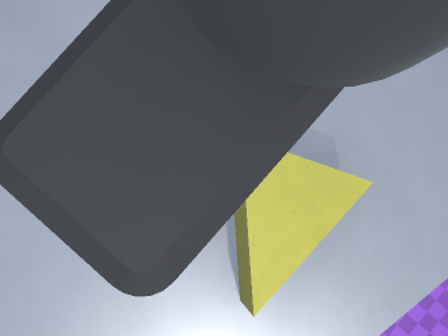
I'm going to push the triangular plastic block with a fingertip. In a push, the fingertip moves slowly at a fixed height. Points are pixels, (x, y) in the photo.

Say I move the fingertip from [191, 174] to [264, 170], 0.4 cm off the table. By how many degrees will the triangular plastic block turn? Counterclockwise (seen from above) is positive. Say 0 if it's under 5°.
-29
